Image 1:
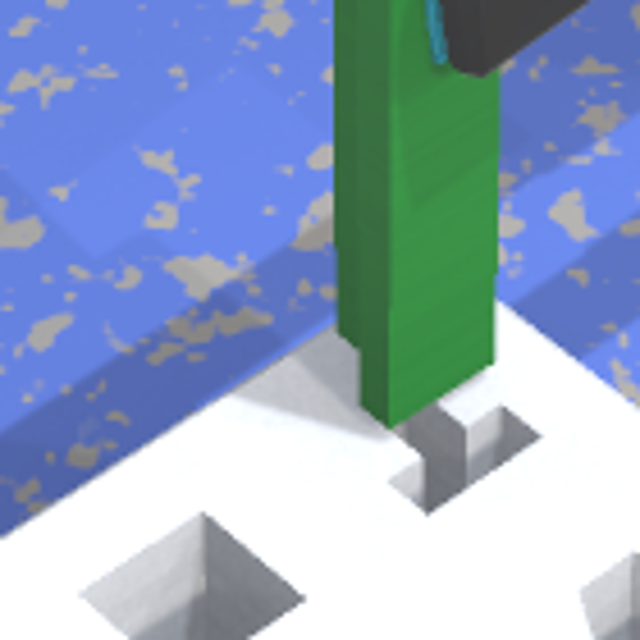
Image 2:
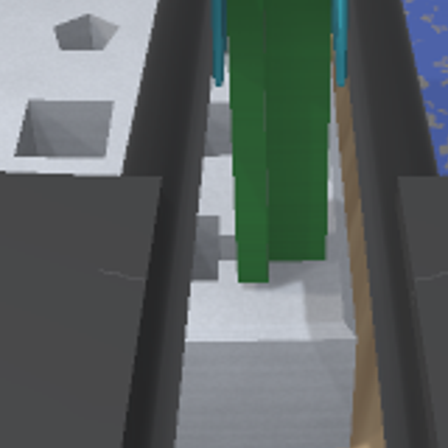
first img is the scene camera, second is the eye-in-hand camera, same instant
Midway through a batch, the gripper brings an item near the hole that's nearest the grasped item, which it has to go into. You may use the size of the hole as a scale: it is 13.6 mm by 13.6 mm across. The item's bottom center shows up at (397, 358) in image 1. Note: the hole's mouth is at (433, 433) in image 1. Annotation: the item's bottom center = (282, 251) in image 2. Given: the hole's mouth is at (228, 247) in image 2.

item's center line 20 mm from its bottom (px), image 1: (397, 194)
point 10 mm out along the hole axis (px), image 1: (434, 352)
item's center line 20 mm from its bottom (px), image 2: (281, 147)
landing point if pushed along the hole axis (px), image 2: (282, 259)
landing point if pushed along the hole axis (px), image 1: (397, 372)
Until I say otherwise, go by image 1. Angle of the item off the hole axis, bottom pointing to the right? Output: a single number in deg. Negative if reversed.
0
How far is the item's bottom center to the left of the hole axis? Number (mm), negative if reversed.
3.3
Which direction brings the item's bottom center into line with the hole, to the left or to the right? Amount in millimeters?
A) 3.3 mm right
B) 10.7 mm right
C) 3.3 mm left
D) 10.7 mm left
A
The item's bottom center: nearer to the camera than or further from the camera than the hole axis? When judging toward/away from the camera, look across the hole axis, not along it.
further
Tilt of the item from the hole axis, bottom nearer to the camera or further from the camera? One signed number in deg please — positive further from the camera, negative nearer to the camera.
0
